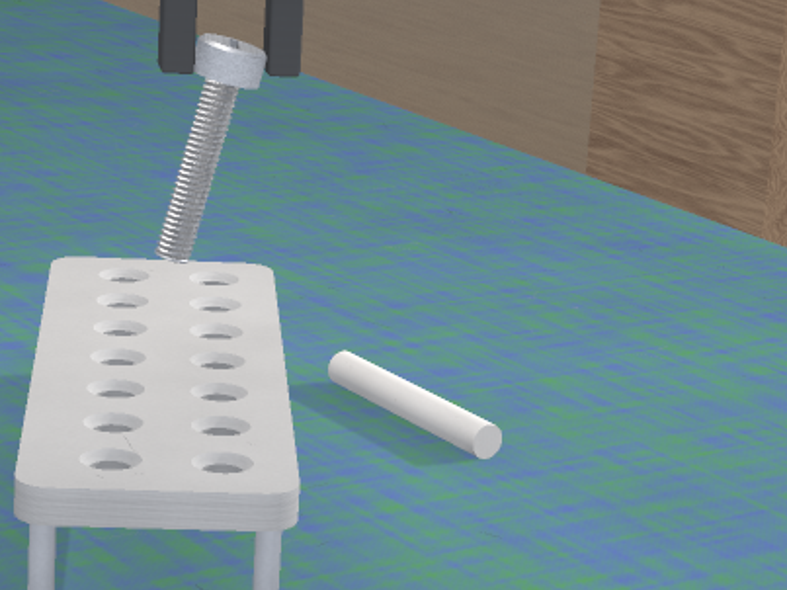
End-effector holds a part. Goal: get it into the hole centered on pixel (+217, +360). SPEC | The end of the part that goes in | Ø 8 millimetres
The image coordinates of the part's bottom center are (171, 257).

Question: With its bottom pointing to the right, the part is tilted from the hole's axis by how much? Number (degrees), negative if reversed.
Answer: -13.5

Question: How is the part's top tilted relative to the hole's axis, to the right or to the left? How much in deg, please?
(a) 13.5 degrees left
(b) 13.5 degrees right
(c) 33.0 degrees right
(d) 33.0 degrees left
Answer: b

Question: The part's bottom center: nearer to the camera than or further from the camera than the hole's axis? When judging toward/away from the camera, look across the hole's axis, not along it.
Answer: further

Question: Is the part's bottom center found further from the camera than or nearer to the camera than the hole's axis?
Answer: further
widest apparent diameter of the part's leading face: 35 px
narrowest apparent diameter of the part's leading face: 8 px
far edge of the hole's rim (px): (217, 354)
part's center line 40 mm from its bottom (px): (222, 82)
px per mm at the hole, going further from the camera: 1.4
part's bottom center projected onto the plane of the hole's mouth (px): (168, 348)
